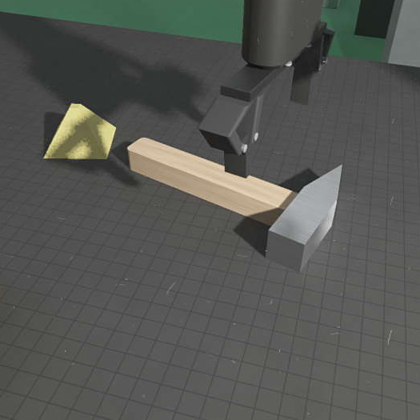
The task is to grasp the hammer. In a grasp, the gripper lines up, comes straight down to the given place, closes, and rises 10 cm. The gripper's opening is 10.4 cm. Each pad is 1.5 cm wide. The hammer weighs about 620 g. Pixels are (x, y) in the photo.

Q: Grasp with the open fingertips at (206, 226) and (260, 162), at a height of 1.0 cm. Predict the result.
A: It swings in the fingers, since they grip too far from its center of mass.
